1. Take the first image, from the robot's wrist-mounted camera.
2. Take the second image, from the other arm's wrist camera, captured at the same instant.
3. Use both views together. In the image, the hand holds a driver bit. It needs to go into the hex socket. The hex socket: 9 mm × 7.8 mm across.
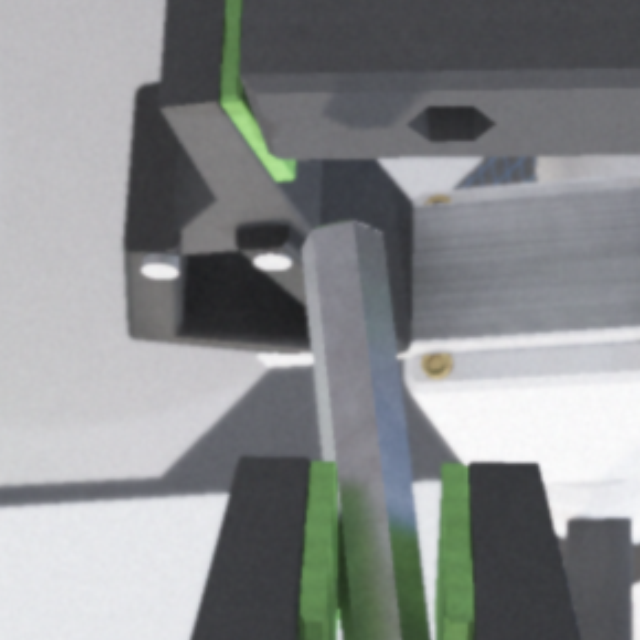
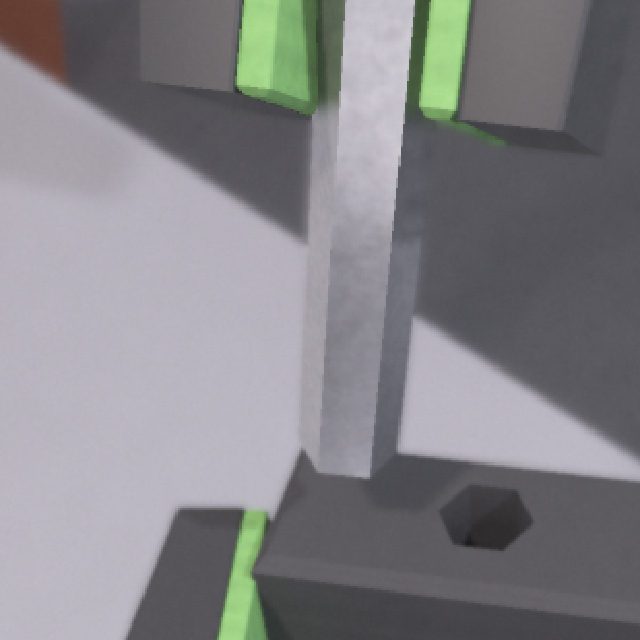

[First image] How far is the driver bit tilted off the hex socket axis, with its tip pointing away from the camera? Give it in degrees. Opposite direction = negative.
5
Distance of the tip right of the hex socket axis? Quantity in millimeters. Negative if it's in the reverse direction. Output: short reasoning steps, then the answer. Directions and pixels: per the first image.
Tip at x=341, y=236, hex socket at x=451, y=124
Gap along the axis ≈ 10.3 mm
Pushed straight in, it lands at x=343, y=142
Its miss has a component of 107.2 px left
Scale that way ≈ 9.87 px/mm
Offset = 107.2 / 9.87 = 10.9 mm
Answer: -10.9
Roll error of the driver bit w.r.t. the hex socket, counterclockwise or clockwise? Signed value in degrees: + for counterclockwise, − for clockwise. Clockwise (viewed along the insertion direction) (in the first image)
9
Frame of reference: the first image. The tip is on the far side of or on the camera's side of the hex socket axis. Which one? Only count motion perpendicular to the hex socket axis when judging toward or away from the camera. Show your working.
The first image: tip at x=341, y=236, hex socket at x=451, y=124
The second image: tip at x=347, y=450, hex socket at x=485, y=516
Let g be the gap along the axis, d the offset away from the first image's camera, and s the offset to the right in the first image
s ≈ -10.9 mm
In the first image it looks 11.0 mm out along the axis: 0.9 g + 0.44 d + 0.02 s = 11.0
In the second image it looks 5.8 mm out along the axis: 0.68 g - 0.7 d - 0.19 s = 5.8
Solving: g = 10.2 mm, d = 4.6 mm
Answer: far side
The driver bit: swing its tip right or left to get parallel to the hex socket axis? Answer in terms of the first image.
right
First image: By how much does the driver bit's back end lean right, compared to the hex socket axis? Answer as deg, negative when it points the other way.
7
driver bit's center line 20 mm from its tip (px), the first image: x=362, y=423
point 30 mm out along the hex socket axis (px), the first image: x=449, y=416
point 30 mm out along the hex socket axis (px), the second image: x=481, y=243
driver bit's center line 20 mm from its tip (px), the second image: x=363, y=250
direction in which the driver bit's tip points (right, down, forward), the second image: [-0.14, 0.73, 0.67]
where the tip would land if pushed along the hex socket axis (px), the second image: x=357, y=532
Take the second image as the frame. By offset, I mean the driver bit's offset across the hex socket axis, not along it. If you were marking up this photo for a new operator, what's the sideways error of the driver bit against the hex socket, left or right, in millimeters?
Left, 11.7 mm
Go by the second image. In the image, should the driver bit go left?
No
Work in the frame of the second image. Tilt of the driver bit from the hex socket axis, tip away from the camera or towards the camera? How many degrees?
2° towards
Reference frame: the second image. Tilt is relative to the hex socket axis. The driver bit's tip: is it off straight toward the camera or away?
Toward, by 2°.
